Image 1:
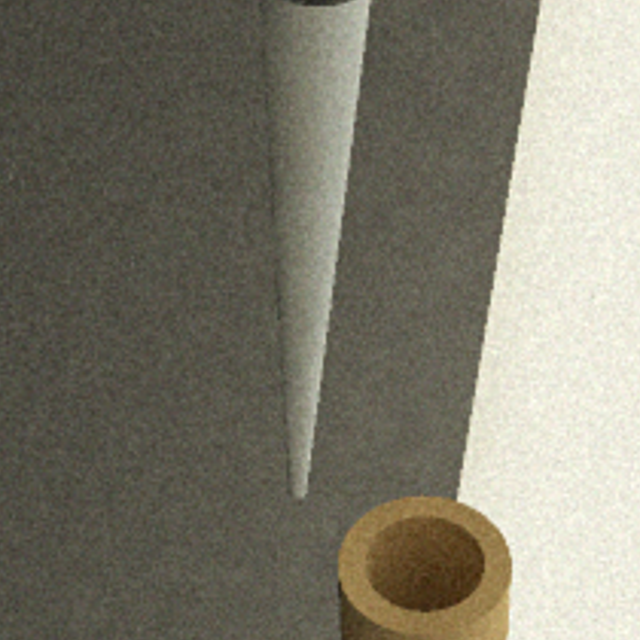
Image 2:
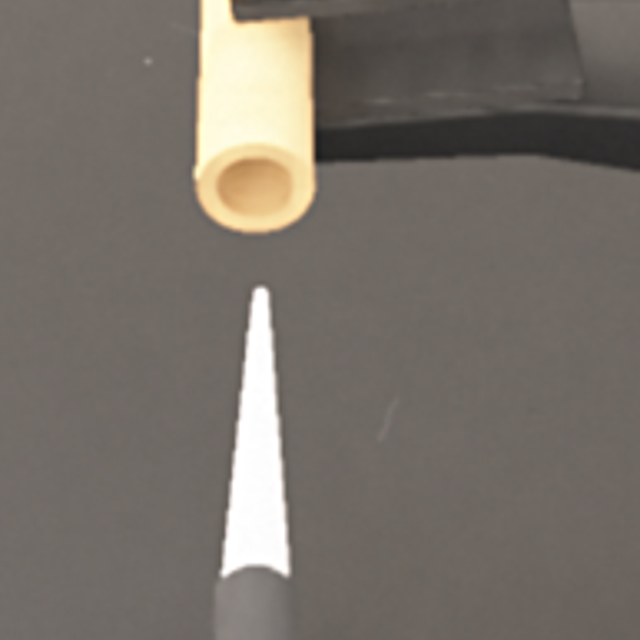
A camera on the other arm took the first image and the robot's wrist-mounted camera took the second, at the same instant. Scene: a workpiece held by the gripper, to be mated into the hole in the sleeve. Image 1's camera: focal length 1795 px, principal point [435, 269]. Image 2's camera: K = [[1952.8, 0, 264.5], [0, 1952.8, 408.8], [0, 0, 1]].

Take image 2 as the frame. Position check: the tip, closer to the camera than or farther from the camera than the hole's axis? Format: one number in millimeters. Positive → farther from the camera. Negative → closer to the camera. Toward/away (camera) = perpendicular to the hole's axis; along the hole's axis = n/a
7.3
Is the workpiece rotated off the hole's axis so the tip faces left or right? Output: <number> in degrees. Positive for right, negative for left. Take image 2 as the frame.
0.5
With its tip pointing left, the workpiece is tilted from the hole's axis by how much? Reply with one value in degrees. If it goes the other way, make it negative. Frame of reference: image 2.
-0.5
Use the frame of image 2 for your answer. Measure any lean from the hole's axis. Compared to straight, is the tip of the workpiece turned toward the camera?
No
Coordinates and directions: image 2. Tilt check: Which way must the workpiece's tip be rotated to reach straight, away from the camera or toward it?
The tip must be rotated 3.8° toward the camera.
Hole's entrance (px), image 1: [424, 562]
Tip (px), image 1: [297, 492]
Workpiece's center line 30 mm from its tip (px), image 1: [312, 62]
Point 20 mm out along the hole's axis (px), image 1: [426, 319]
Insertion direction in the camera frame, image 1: [-0.01, 0.74, 0.68]
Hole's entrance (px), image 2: [255, 187]
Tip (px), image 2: [261, 293]
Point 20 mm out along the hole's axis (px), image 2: [254, 346]
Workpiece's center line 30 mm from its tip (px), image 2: [256, 538]
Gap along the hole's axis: 6.1 mm
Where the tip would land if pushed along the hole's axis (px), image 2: [261, 248]
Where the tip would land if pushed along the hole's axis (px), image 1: [301, 559]
